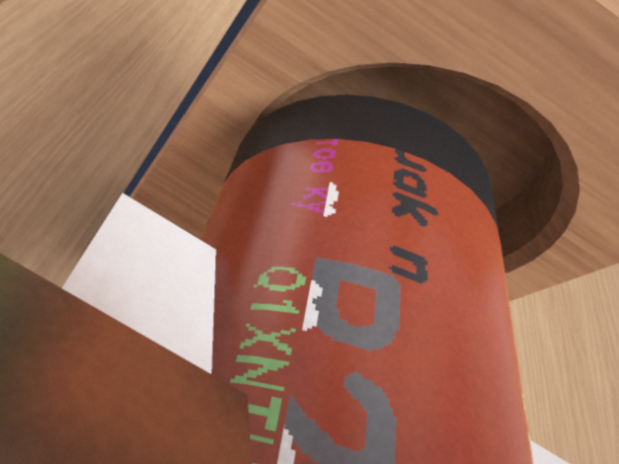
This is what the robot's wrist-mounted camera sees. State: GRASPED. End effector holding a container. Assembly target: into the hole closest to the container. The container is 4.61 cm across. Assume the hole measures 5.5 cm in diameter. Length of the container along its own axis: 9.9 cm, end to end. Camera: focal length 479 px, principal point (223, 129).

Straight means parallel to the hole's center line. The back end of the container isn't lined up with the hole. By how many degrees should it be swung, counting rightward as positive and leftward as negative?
-2°
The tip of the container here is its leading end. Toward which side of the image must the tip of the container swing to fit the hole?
Right
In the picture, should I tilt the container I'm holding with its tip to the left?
No
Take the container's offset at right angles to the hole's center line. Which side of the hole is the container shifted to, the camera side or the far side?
The camera side, 2.0 mm.
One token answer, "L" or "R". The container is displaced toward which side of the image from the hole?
L
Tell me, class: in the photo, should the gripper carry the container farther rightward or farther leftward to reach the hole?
It should carry it farther rightward.
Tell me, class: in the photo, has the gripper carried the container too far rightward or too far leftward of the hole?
It has carried it too far leftward.
